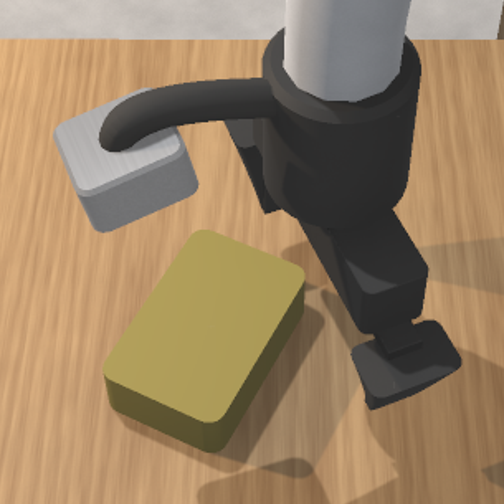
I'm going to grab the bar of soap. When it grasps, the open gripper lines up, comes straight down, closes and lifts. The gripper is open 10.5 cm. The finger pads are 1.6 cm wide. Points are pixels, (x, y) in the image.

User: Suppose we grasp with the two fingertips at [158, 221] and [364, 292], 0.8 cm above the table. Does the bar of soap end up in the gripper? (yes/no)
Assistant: no
